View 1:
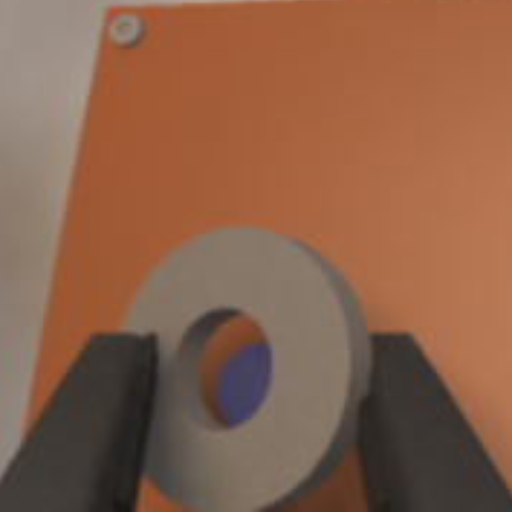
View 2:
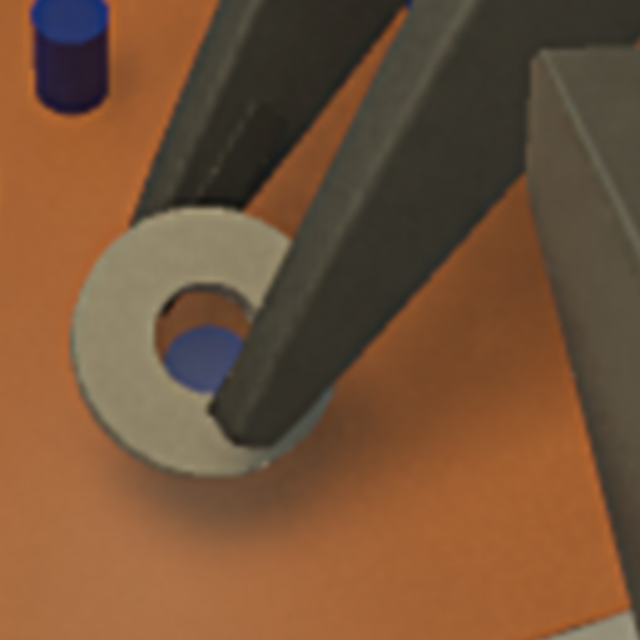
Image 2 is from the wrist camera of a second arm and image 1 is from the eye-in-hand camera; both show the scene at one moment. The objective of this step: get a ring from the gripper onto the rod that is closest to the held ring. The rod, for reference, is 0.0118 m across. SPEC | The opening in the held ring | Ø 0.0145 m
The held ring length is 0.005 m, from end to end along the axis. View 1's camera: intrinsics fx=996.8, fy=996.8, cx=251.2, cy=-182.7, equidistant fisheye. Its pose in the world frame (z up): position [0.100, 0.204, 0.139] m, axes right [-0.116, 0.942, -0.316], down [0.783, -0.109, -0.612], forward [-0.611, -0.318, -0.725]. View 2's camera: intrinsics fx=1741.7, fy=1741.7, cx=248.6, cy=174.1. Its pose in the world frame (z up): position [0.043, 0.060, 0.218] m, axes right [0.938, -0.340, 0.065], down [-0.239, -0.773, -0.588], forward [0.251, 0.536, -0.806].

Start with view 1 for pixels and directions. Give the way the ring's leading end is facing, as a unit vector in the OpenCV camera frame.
[0.61, 0.49, 0.62]

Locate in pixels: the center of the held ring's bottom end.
[246, 372]

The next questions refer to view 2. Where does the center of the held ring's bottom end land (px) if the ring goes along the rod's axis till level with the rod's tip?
[200, 368]

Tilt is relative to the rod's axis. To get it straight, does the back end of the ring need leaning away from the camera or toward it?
Away from the camera

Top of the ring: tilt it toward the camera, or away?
Away

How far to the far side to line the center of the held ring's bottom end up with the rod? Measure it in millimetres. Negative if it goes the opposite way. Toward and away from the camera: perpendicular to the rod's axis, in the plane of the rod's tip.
0.7

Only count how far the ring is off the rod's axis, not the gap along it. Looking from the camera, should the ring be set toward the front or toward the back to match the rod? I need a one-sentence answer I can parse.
It should be set toward the back.

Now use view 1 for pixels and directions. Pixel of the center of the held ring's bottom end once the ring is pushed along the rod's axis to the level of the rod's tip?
[261, 379]

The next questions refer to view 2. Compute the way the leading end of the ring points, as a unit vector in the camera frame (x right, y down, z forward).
[-0.23, 0.32, 0.92]

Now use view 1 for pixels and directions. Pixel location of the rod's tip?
[262, 389]

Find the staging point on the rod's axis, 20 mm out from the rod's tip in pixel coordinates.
[202, 366]

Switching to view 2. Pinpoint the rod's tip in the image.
[209, 364]

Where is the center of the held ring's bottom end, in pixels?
[202, 346]

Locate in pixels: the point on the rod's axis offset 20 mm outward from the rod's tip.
[216, 282]

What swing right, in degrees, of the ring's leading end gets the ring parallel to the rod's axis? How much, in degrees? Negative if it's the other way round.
11

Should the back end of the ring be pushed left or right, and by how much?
Left, 11°

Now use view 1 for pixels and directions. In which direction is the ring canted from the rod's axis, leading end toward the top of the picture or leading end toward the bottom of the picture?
up

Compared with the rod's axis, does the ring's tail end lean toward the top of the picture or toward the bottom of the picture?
down
